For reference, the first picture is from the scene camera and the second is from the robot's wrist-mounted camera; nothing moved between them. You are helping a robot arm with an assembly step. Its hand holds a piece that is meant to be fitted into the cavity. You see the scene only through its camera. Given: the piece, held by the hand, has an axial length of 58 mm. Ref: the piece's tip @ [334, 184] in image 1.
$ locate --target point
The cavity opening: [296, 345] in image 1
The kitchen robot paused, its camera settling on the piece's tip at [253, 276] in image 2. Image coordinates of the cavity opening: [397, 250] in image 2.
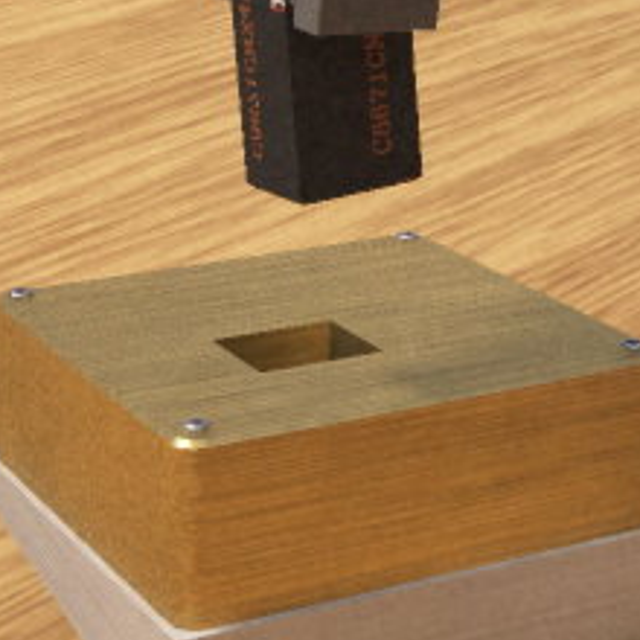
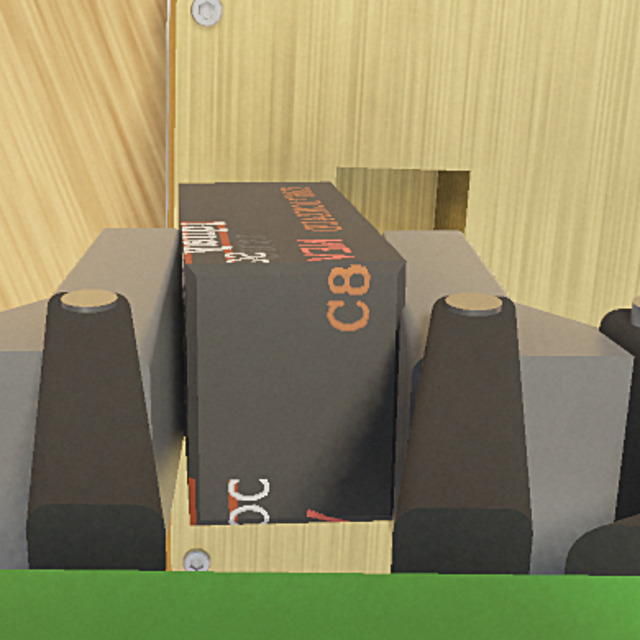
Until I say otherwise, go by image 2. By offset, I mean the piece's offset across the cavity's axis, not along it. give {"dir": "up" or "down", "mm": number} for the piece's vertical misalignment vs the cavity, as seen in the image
{"dir": "up", "mm": 5.7}

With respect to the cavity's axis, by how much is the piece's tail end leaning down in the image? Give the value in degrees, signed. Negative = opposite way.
-4

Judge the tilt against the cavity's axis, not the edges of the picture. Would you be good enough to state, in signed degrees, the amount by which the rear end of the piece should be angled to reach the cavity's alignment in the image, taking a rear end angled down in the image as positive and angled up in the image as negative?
+4°

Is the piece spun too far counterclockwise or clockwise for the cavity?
Counterclockwise

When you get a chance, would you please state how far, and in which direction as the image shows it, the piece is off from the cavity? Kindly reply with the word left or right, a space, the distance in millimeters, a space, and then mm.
left 23.0 mm

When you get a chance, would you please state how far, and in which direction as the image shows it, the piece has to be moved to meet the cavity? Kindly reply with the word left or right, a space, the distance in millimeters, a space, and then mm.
right 23.0 mm

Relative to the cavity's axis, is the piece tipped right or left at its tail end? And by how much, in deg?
3 degrees right

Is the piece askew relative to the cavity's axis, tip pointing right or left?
Left

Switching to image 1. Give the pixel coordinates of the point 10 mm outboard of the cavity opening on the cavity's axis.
[297, 294]

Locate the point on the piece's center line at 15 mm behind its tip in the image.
[327, 99]

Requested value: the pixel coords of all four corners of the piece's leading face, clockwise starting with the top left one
[254, 187], [363, 164], [415, 180], [303, 205]

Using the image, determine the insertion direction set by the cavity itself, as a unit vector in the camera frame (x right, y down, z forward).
[0.00, 0.98, 0.18]

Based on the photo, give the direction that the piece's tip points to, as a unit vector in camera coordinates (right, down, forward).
[0.08, 0.98, 0.17]

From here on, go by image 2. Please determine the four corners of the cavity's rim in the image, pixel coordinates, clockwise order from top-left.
[336, 166], [470, 170], [456, 331], [327, 327]

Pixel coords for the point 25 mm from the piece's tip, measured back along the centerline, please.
[268, 318]

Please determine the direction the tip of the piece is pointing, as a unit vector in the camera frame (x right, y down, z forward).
[-0.07, -0.30, 0.95]

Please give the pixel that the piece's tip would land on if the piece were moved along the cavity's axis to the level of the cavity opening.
[250, 215]

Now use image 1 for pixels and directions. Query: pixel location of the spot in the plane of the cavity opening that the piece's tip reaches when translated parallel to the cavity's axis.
[333, 388]

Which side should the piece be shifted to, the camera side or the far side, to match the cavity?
The far side, 22.7 mm.

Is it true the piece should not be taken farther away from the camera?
No
